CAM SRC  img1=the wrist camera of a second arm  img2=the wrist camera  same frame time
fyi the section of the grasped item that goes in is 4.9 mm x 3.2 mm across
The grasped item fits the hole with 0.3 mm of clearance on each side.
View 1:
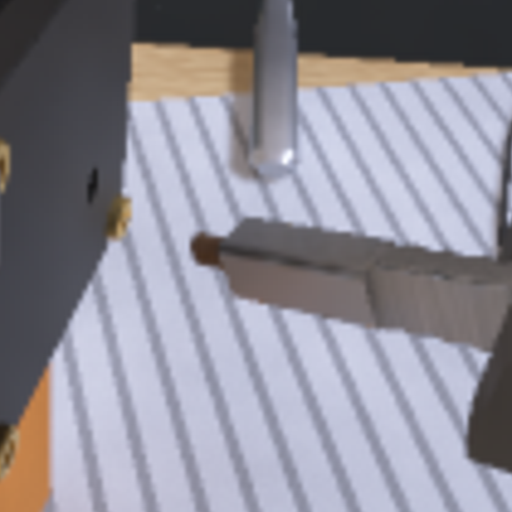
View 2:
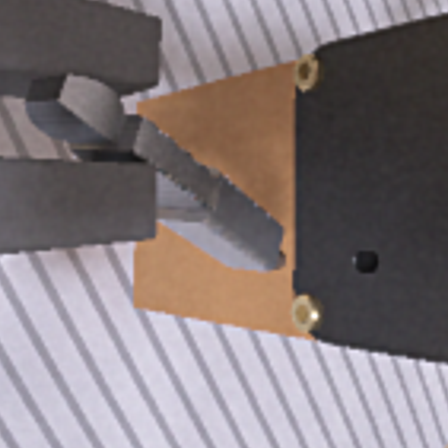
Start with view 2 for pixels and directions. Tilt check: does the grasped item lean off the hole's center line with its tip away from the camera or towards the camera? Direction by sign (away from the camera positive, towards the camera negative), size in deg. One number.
26

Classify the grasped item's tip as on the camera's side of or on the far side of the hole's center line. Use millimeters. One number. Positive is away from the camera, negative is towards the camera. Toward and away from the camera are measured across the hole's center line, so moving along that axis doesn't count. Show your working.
View 2: tip at [273, 260], hole at [366, 261]
View 1: tip at [198, 248], hole at [92, 186]
Let g be the gap along the axis, d the offset away from view 2's camera, and s the offset downward in view 2
s ≈ -0.6 mm
In view 2 it looks 15.1 mm out along the axis: 0.69 g + 0.72 d = 15.1
In view 1 it looks 16.0 mm out along the axis: 0.97 g + 0.17 d + 0.16 s = 16.0
Solving: g = 15.5 mm, d = 6.1 mm
Answer: 6.1

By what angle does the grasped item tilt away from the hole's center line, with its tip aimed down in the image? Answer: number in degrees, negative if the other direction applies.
18

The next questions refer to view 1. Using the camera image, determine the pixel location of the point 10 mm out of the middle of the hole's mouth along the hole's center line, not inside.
[163, 204]

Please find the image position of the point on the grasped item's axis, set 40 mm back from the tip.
[475, 302]

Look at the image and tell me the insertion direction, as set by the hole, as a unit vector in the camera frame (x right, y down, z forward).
[-0.95, -0.24, 0.19]

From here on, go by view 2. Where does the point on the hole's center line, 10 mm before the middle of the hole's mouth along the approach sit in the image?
[323, 262]

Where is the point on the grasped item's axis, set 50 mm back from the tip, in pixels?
[88, 120]

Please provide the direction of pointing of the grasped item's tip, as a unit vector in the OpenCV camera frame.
[0.43, 0.34, 0.84]

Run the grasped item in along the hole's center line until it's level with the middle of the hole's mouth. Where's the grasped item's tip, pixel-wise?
[341, 258]

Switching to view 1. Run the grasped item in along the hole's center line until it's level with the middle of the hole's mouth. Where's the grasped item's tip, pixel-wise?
[91, 220]

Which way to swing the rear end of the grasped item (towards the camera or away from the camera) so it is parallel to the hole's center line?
away

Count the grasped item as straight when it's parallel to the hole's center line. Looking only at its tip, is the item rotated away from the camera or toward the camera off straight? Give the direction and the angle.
Away from the camera, 31°
